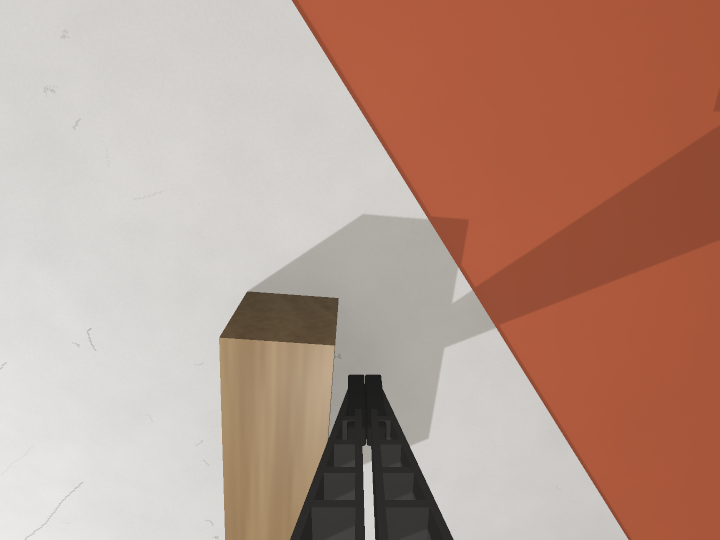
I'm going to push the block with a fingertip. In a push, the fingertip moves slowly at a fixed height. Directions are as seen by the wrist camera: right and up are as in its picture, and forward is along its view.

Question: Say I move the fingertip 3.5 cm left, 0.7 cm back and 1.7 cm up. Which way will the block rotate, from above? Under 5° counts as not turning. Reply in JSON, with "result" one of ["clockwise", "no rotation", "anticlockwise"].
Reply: {"result": "anticlockwise"}

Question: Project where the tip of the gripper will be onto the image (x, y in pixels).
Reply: [277, 343]
